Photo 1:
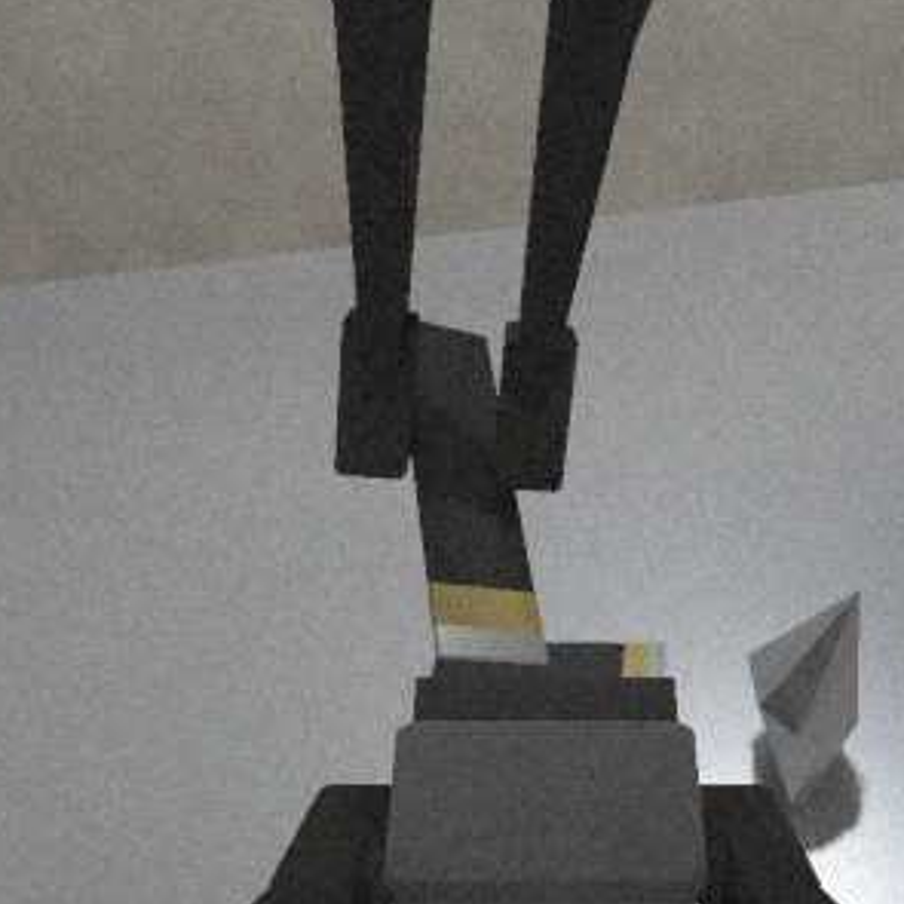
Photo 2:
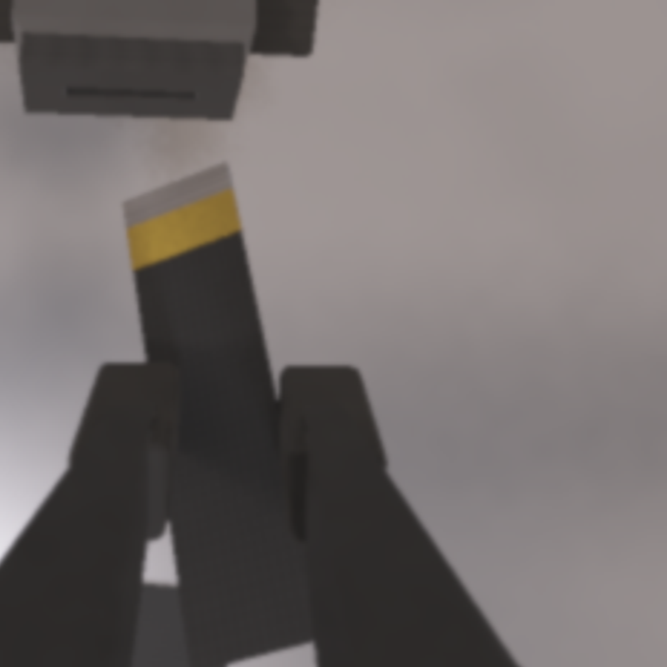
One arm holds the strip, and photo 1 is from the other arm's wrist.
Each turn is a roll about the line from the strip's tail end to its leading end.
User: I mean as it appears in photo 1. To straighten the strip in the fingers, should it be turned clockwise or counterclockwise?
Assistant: Counterclockwise
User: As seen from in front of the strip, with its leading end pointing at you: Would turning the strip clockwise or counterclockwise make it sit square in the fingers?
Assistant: Counterclockwise
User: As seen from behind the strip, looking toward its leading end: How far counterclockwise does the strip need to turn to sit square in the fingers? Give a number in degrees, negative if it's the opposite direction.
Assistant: -25.9
